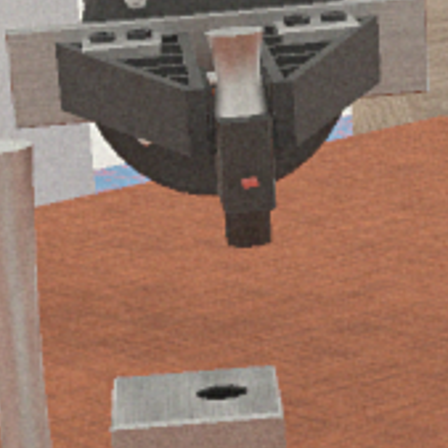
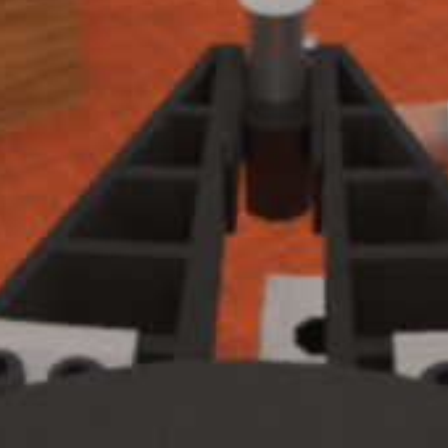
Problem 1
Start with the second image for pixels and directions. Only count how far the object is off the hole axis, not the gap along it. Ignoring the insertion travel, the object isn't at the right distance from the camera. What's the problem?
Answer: It's too far from the camera.
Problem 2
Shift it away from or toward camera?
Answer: Toward
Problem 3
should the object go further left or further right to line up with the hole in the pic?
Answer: further right
